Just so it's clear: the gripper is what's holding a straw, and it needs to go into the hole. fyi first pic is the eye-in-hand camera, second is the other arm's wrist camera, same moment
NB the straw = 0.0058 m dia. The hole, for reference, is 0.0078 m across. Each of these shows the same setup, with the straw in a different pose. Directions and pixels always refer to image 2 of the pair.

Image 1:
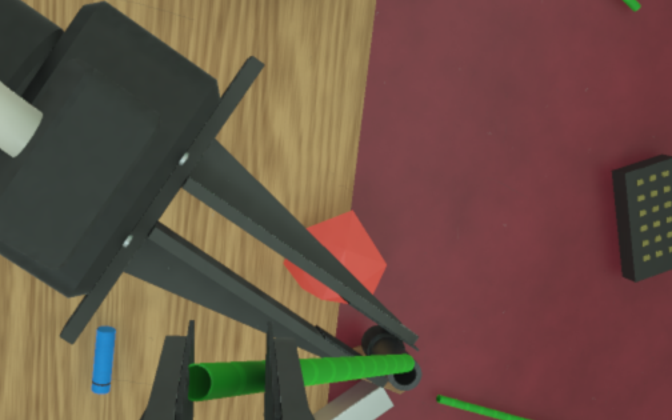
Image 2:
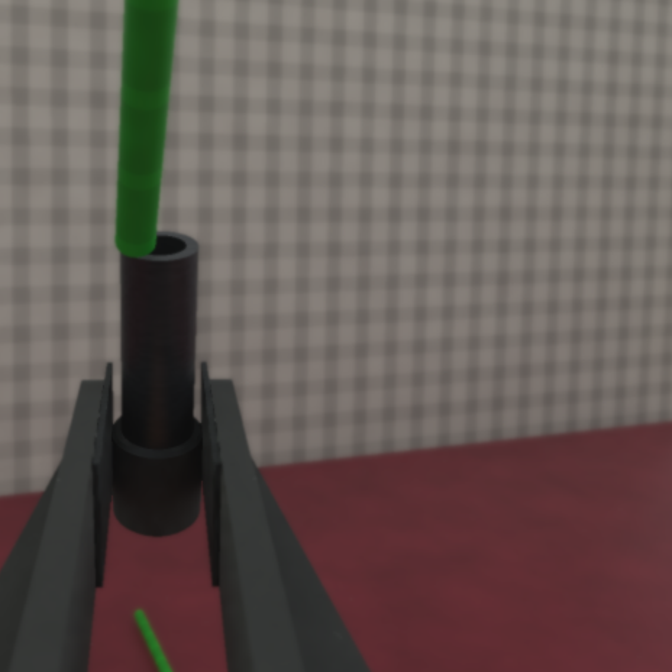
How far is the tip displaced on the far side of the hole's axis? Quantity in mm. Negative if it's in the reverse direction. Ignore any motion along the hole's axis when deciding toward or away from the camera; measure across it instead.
-2.4

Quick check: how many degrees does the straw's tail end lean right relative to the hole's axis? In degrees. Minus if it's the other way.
3
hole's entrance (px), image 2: (159, 245)
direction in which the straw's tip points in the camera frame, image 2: [-0.07, 0.66, 0.75]

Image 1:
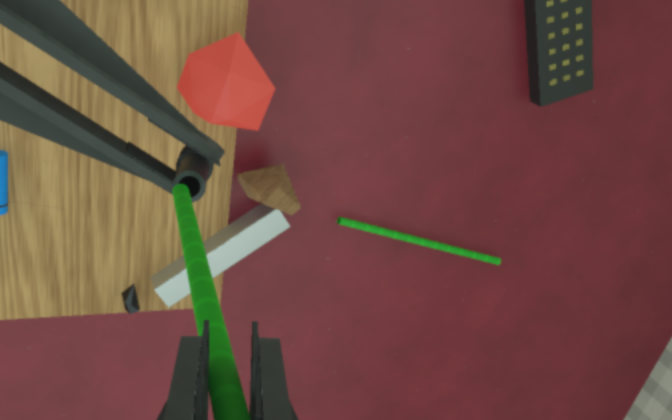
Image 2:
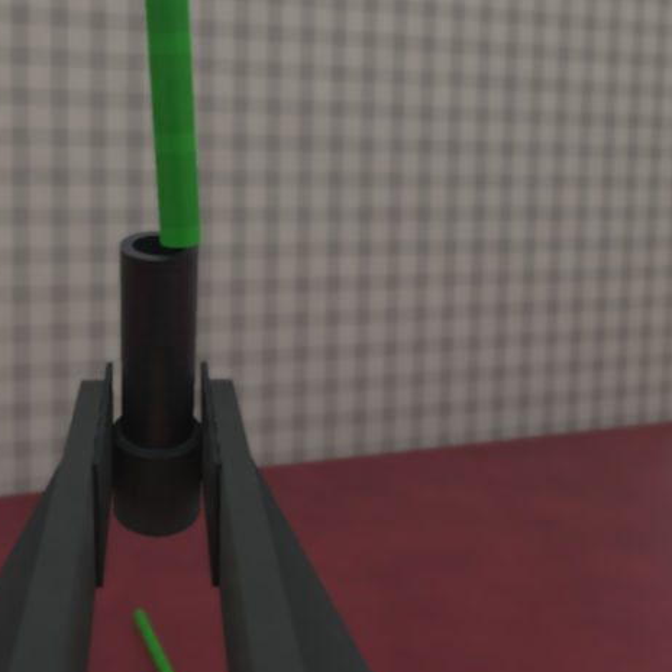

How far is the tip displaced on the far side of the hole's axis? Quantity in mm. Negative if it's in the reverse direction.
-1.5

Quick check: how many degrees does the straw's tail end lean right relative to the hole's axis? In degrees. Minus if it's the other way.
-4
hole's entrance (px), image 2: (159, 245)
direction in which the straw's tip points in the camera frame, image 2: [0.06, 0.96, 0.28]

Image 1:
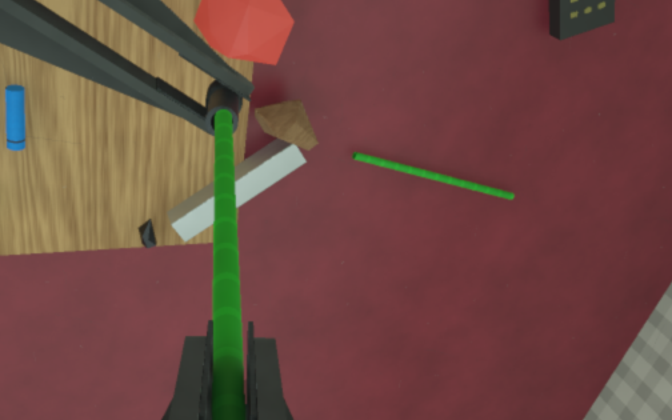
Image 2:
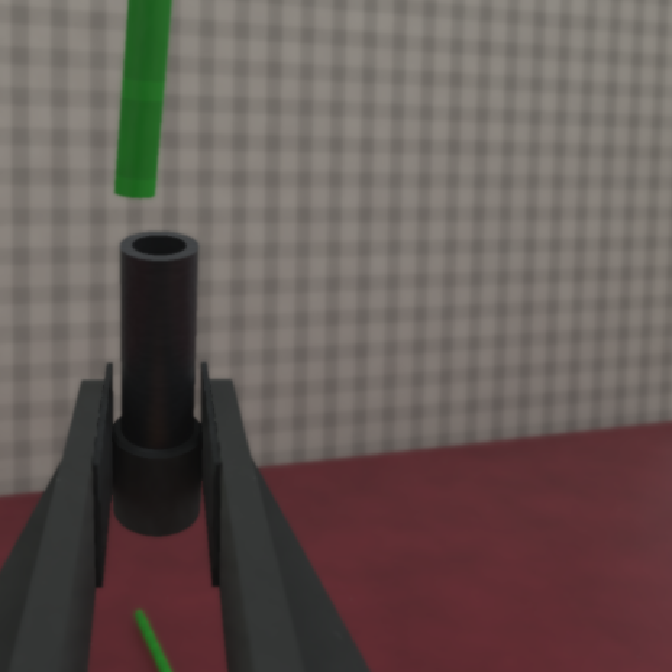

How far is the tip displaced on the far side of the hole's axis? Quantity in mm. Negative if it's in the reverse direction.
-1.4

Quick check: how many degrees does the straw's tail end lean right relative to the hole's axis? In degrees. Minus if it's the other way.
4
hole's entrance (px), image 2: (159, 245)
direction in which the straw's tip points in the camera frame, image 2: [-0.09, 0.95, 0.30]

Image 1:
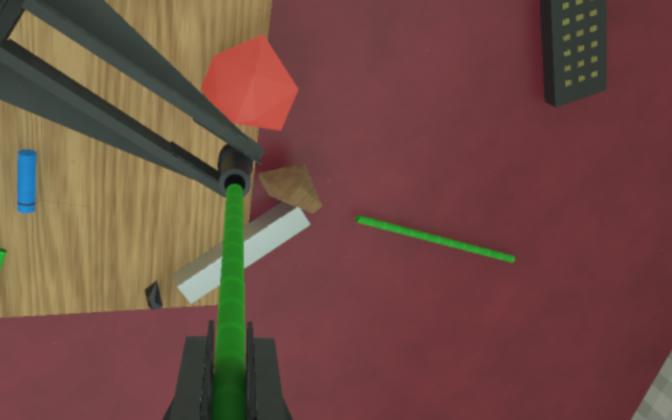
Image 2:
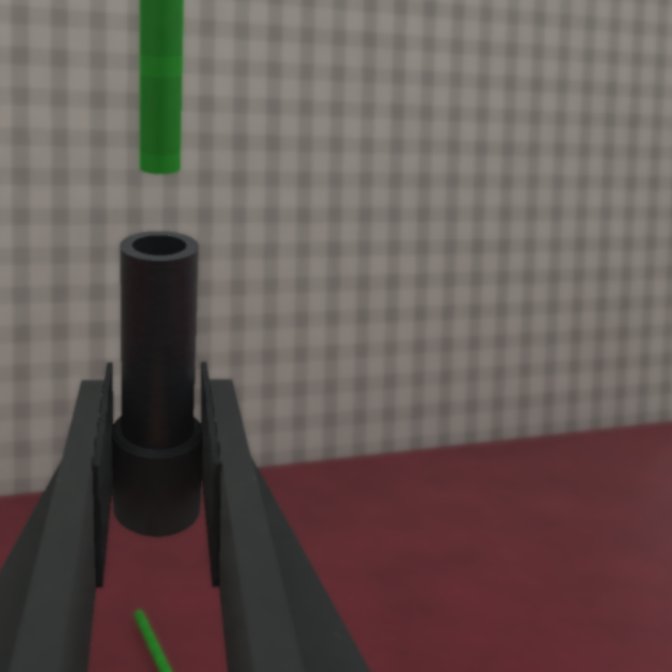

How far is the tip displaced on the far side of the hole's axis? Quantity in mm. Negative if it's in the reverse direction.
0.0

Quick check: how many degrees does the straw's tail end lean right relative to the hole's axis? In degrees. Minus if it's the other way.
0
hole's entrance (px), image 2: (159, 245)
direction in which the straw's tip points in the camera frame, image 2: [-0.01, 0.93, 0.38]

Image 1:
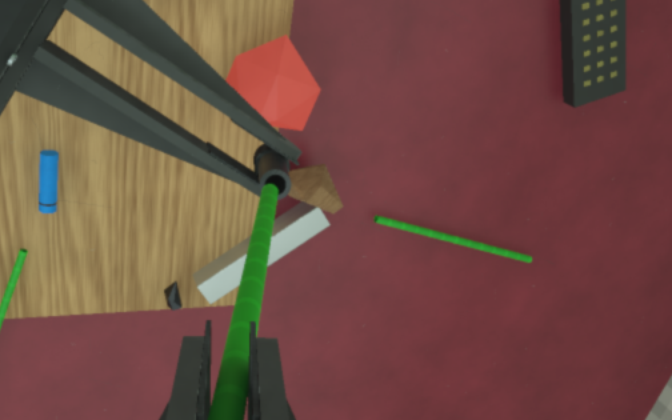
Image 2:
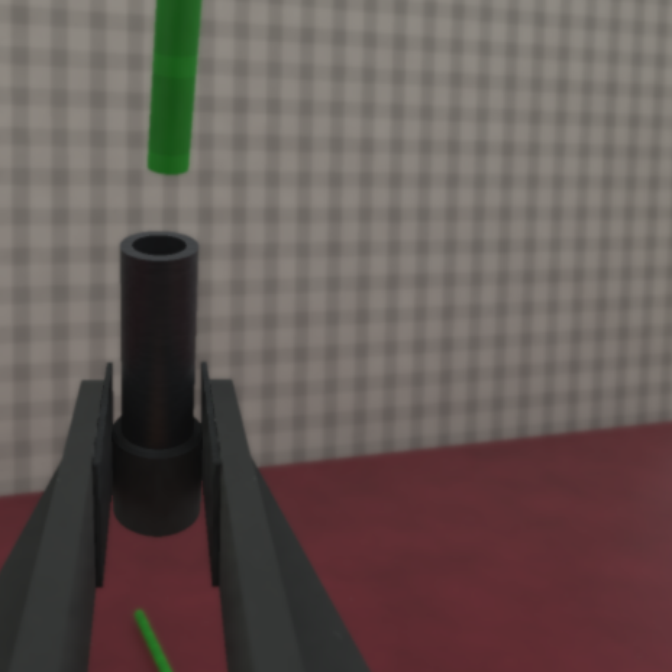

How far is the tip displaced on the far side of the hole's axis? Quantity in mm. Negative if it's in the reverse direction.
-2.2

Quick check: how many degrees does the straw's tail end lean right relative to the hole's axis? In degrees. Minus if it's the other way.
3
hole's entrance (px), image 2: (159, 245)
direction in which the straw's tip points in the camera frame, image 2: [-0.06, 0.90, 0.44]
